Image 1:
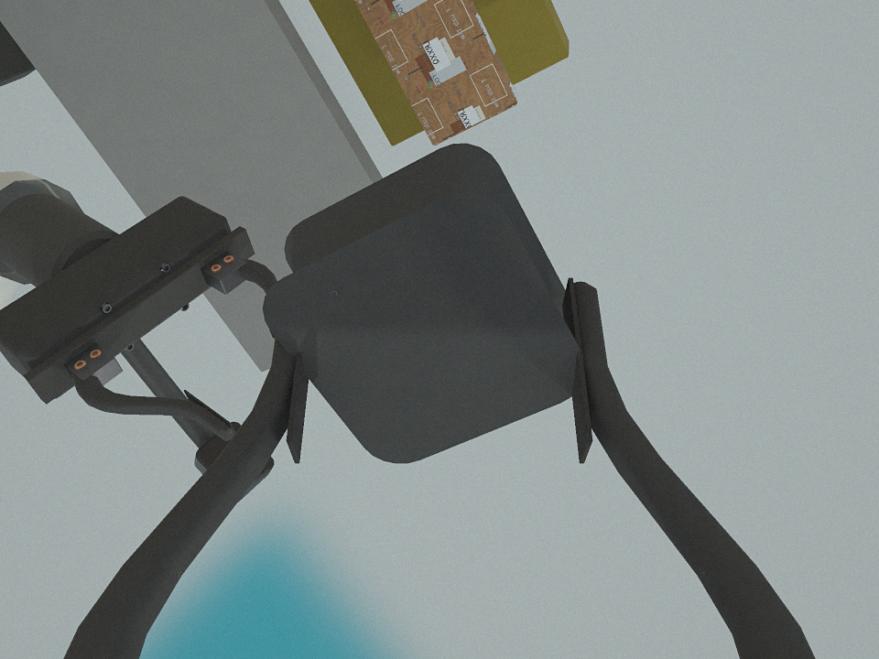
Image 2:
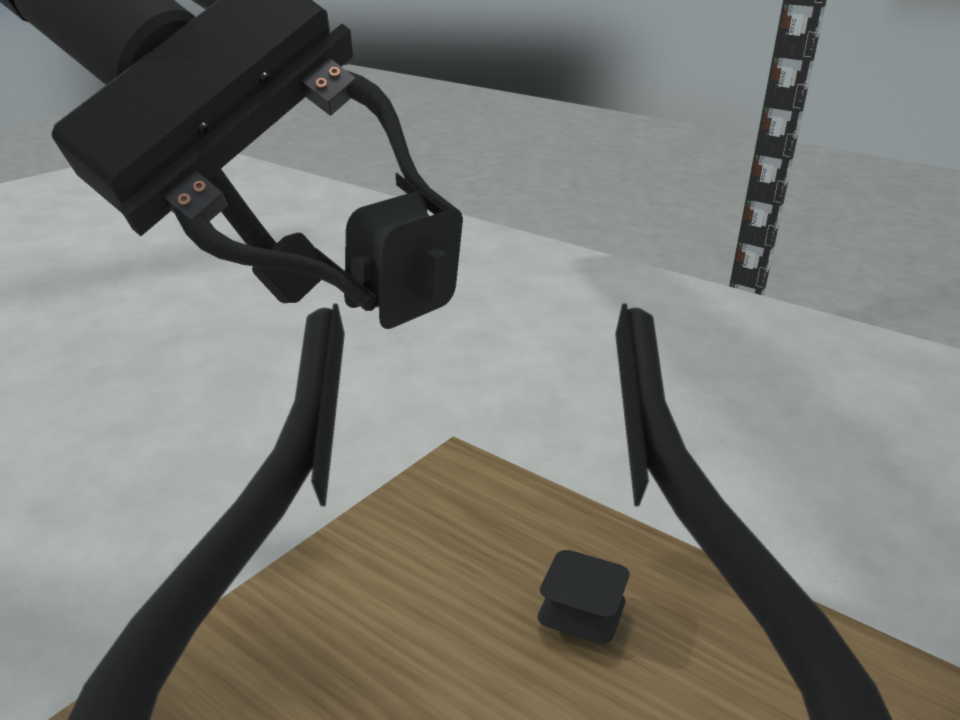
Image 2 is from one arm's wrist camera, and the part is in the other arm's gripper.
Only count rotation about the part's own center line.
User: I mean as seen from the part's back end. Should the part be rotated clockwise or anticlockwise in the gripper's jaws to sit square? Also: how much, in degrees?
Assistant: Clockwise, 29°
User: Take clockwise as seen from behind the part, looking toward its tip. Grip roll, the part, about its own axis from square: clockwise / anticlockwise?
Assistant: Anticlockwise
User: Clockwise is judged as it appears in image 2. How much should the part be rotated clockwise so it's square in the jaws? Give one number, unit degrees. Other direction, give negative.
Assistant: -29
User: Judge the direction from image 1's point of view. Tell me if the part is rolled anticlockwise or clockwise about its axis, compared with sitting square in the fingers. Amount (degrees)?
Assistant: Anticlockwise, 29°
